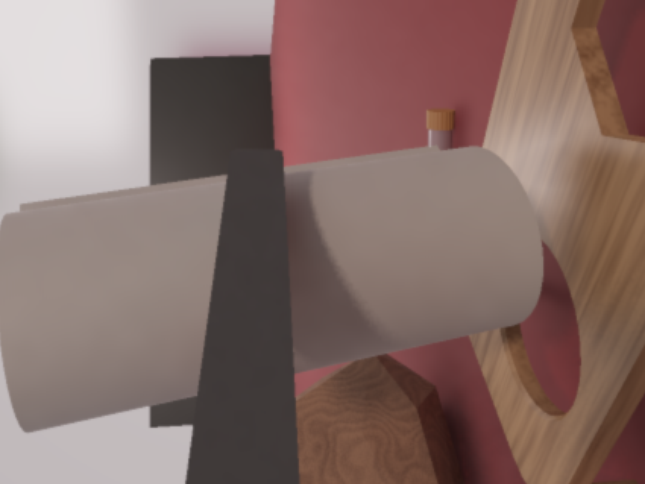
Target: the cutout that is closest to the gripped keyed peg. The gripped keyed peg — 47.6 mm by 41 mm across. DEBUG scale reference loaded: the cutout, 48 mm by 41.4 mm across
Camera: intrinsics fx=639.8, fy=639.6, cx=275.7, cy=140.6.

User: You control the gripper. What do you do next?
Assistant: Tilt the gripped keyed peg's back end 7° up in the image and 9° away from the camera, pivoting on its tip. Turn it 2° counterclockwise, as seen from its back end. Shift the gripped keyed peg 20.6 mm down in the image and 9.9 mm away from the camera. Then slide it straight in.
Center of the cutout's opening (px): (532, 322)
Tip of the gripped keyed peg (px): (485, 234)
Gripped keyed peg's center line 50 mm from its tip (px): (275, 272)
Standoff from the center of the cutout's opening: 12.6 mm
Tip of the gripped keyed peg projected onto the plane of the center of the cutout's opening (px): (538, 232)
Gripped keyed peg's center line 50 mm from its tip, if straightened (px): (268, 244)
